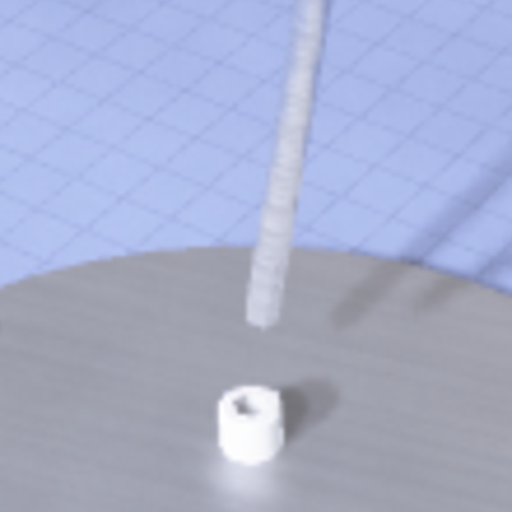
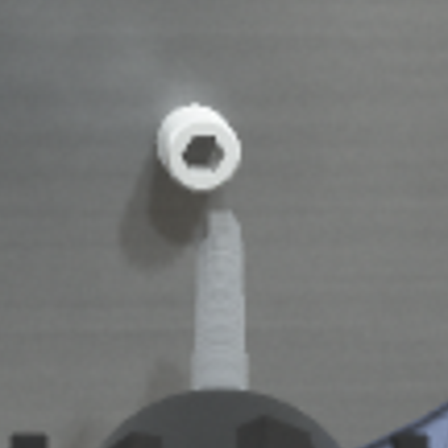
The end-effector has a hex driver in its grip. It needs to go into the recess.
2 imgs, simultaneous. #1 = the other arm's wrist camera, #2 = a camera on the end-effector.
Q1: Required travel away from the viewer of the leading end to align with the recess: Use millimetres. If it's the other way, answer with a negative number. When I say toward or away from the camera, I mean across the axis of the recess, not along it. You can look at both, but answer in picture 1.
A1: -4
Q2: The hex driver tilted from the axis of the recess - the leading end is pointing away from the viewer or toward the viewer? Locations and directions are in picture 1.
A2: Away
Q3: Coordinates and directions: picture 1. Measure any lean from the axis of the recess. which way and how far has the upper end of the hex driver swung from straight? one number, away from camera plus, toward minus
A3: -4°
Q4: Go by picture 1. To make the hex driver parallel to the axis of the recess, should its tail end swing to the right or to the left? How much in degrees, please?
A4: Left, 9 deg
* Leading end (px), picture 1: (261, 317)
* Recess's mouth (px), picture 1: (250, 404)
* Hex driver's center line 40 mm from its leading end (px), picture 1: (305, 46)
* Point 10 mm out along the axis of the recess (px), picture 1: (246, 339)
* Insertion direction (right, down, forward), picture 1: [0.03, 0.77, 0.63]
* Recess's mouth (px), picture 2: (203, 155)
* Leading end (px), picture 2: (219, 228)
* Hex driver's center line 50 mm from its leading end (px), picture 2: (219, 398)
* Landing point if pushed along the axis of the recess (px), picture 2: (203, 204)
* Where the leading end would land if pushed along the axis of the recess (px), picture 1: (264, 378)
